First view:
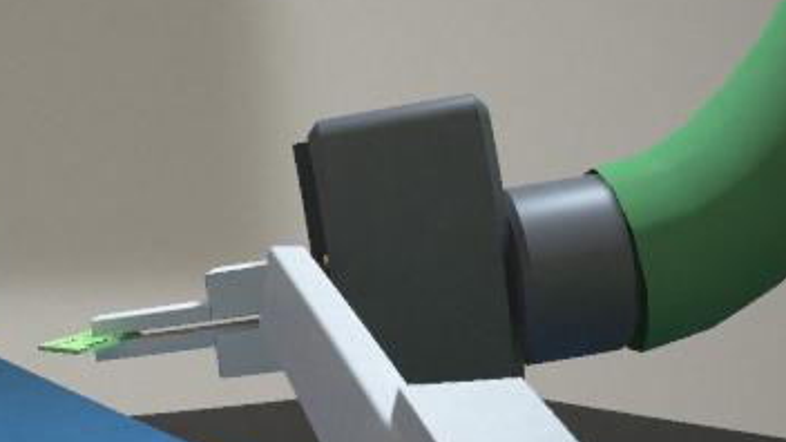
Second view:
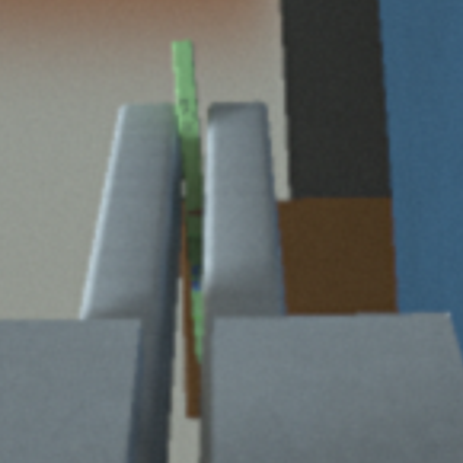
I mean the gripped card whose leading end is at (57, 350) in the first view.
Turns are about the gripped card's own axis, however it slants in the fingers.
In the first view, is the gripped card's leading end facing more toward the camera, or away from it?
Toward
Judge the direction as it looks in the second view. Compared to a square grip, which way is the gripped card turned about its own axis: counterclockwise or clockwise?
Counterclockwise
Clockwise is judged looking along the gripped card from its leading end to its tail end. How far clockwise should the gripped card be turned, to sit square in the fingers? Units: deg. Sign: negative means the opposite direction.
-4
